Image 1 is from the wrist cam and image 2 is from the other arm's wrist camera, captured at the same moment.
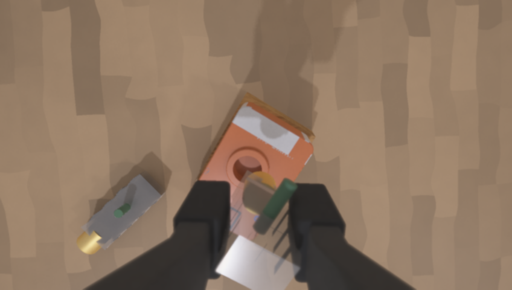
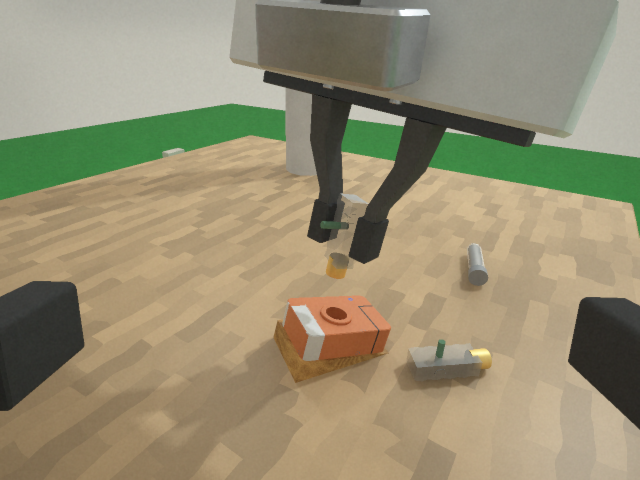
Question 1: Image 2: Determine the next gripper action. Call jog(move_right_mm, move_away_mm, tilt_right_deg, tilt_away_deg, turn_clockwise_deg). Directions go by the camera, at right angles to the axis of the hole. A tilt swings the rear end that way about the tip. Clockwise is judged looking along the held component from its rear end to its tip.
jog(6.5, -0.3, 1, 0, 0)
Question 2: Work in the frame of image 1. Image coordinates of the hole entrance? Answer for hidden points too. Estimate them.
[247, 169]
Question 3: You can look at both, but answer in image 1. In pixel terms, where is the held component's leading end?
[260, 185]
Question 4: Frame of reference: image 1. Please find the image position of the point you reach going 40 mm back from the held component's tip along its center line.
[258, 257]
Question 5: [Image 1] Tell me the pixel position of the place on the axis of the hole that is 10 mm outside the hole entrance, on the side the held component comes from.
[245, 178]
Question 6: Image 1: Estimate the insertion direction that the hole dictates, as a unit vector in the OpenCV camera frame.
[0.04, -0.25, 0.97]
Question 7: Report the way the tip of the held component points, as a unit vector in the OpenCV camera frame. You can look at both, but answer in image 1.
[0.02, -0.25, 0.97]
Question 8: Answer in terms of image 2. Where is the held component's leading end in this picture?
[335, 274]
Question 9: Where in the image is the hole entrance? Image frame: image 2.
[336, 313]
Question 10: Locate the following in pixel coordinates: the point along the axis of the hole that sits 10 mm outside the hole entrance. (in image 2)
[340, 298]
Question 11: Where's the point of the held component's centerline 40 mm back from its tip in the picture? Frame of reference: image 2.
[352, 205]
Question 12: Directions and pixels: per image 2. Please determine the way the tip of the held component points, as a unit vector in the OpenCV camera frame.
[-0.21, 0.91, 0.36]
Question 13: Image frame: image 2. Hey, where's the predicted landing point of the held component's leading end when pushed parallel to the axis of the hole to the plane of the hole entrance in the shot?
[325, 309]
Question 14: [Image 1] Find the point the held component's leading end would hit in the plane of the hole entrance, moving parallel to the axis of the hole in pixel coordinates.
[261, 164]
